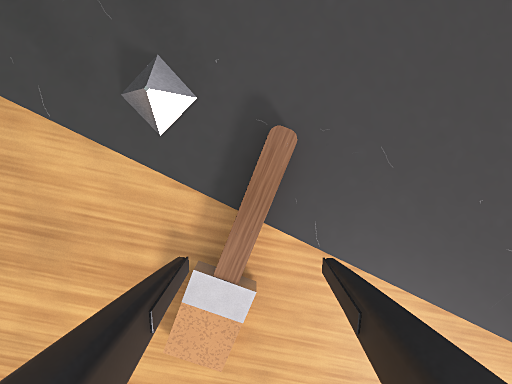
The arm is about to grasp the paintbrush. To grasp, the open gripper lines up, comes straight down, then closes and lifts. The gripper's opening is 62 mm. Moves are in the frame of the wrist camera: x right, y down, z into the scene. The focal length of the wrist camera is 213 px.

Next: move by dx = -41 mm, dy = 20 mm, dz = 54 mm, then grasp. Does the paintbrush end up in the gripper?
No

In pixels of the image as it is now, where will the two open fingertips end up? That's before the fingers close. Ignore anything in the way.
[156, 266] and [242, 267]
